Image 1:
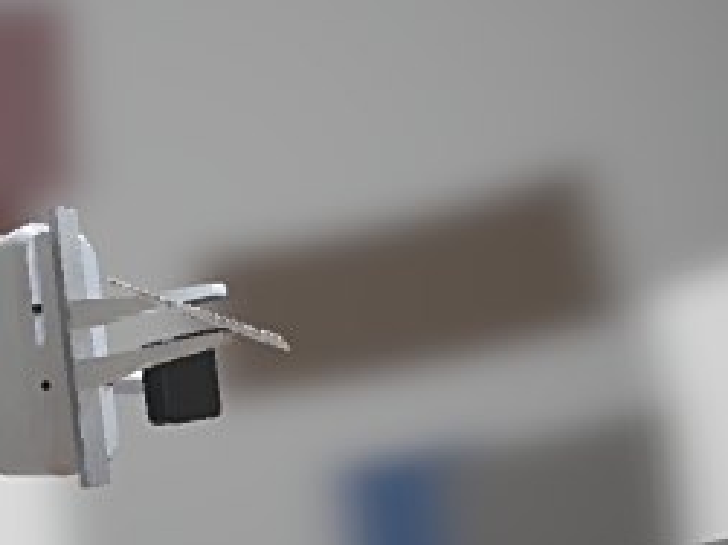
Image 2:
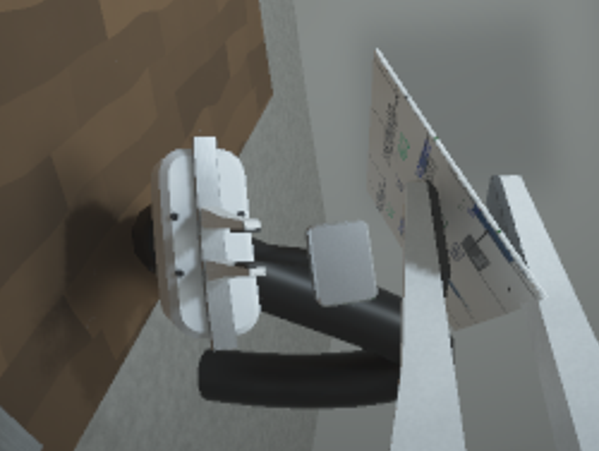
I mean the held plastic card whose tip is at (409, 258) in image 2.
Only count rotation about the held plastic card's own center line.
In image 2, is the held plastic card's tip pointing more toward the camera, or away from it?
away
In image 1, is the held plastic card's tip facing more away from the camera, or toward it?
toward
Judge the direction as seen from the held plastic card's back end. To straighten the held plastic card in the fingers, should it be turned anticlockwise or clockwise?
clockwise
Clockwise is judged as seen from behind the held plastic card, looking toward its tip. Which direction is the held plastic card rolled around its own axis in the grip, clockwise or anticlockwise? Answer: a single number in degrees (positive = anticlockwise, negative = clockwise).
+28
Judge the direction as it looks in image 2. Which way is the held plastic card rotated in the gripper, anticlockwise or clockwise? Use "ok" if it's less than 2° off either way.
anticlockwise
